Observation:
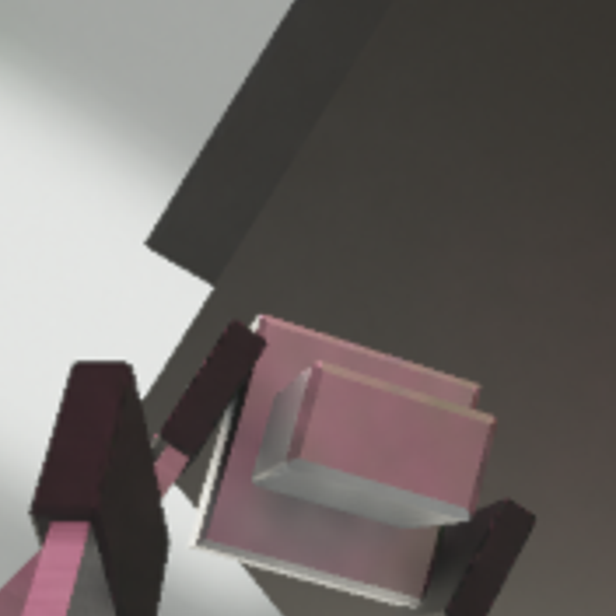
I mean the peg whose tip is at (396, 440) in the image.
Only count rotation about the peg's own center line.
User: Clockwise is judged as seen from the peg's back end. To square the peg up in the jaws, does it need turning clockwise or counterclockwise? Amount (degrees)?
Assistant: Counterclockwise, 16°
